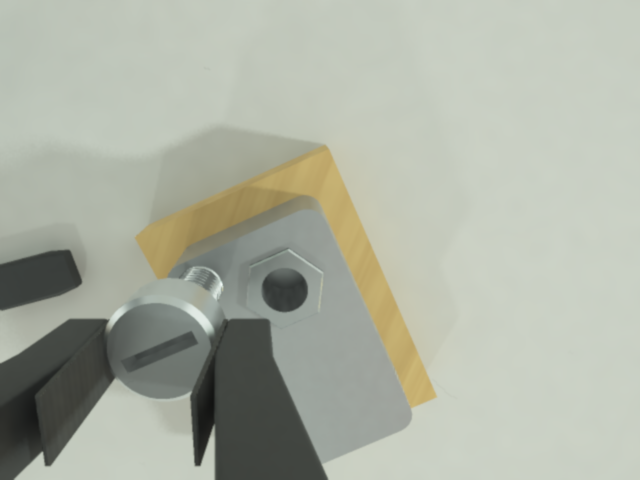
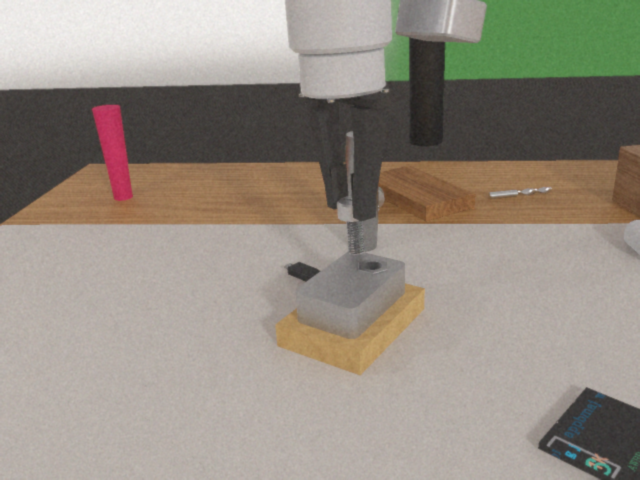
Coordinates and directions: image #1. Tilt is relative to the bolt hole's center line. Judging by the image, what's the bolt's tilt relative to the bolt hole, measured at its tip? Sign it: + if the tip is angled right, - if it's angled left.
3.1°
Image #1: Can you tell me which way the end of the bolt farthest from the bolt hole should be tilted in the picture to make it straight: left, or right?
Right
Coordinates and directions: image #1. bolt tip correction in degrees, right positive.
-3.1
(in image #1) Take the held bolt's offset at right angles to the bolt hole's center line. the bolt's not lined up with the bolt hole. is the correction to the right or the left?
to the right
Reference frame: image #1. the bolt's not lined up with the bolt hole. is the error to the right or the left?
to the left
